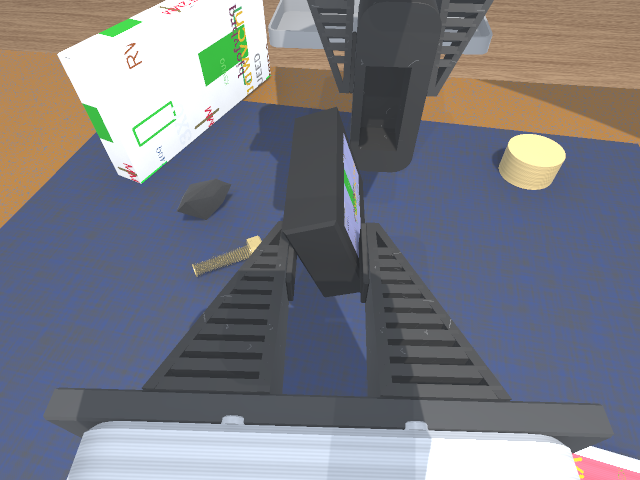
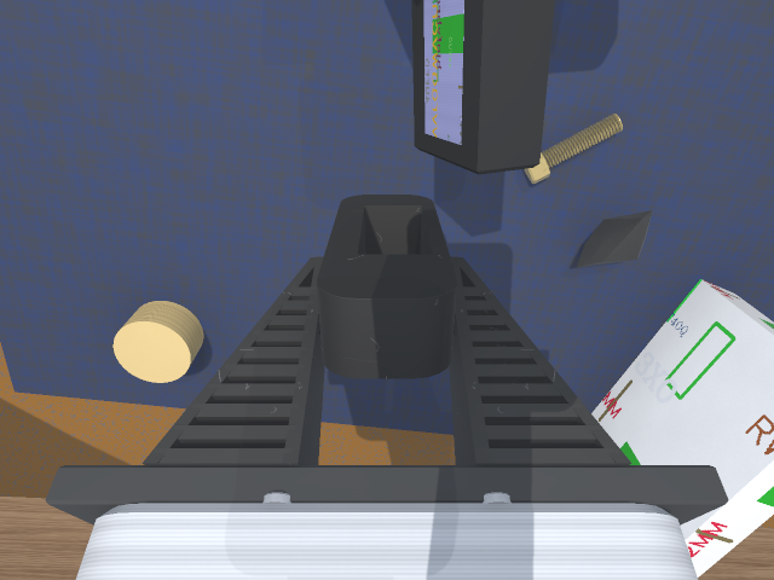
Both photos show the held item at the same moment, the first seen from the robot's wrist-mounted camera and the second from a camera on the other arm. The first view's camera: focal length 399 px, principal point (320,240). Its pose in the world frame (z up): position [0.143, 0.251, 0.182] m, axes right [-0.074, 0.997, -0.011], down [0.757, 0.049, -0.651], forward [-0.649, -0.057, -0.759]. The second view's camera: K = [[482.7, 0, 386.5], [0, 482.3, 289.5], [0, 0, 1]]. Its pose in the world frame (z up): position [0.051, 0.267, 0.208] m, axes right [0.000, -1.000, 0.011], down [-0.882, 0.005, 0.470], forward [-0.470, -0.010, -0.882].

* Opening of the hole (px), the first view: (382,112)
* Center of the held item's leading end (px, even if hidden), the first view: (331,150)
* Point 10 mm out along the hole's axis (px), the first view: (383,128)
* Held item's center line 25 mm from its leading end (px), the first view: (330,200)
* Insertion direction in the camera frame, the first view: [0.07, -0.78, 0.63]
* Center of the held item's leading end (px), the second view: (470,157)
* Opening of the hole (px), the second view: (394,226)
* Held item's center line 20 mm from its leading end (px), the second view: (472,64)
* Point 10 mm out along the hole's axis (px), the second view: (394,184)
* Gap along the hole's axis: 14.6 mm
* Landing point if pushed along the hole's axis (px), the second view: (465,217)
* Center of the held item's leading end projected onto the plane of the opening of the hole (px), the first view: (333,126)
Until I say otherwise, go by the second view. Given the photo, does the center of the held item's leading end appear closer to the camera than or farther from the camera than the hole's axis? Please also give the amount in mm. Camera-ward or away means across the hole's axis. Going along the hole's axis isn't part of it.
8.4 mm farther
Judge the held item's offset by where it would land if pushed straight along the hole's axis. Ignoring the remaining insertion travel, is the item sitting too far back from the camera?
Yes.
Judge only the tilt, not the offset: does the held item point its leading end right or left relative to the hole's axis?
Right
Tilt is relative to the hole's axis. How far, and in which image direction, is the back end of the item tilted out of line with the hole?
2.5° to the left
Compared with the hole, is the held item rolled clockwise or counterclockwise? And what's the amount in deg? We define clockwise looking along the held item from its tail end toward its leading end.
18.6 degrees counterclockwise
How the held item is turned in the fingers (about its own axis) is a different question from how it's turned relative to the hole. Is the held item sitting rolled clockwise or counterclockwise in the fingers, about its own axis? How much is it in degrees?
18.6 degrees counterclockwise
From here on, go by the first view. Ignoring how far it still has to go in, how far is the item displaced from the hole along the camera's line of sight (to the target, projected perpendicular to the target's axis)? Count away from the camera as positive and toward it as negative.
+5.9 mm
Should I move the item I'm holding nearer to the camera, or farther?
I should move it nearer.
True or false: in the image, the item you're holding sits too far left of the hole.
True
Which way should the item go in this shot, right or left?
It should go right.
